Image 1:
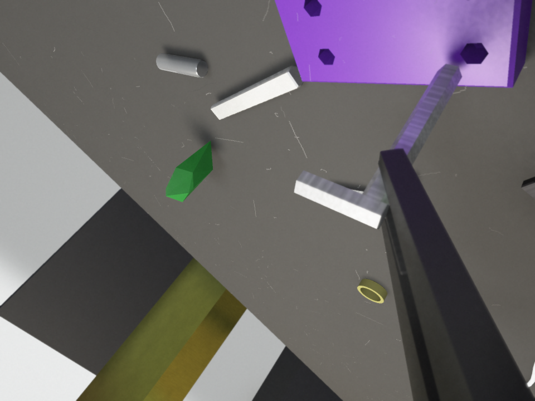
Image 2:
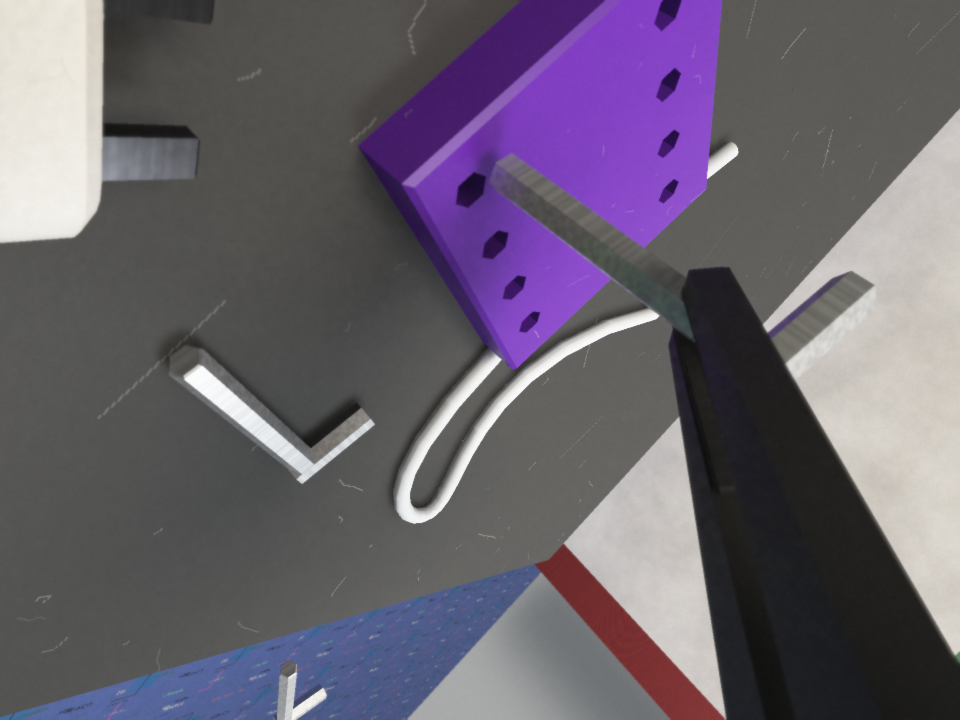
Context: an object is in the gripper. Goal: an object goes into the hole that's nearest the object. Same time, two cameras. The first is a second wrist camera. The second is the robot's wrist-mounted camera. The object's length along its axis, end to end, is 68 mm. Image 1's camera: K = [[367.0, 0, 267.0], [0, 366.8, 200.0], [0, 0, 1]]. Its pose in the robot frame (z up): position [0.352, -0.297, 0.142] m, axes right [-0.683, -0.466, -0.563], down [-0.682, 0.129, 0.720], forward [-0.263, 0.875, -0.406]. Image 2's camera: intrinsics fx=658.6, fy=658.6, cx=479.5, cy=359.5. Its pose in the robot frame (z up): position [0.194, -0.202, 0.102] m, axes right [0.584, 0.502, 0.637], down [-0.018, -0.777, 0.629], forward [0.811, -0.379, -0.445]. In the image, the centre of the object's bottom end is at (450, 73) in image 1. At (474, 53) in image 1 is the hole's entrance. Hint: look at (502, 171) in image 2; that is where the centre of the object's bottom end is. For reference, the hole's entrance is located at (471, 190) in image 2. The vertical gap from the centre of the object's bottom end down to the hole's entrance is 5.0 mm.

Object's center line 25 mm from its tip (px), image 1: (422, 120)
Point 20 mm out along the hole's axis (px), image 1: (452, 89)
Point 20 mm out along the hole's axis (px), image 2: (535, 242)
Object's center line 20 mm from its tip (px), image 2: (571, 222)
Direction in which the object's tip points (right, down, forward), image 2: [-0.63, -0.62, 0.48]
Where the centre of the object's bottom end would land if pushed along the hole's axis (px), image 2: (486, 159)
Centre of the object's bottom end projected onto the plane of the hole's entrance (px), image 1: (455, 64)
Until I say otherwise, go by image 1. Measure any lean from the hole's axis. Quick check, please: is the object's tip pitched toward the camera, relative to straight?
Yes
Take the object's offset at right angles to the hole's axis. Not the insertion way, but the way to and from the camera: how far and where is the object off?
6.4 mm too far from the camera
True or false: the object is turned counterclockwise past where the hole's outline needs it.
False
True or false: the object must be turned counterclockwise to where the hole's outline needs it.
True
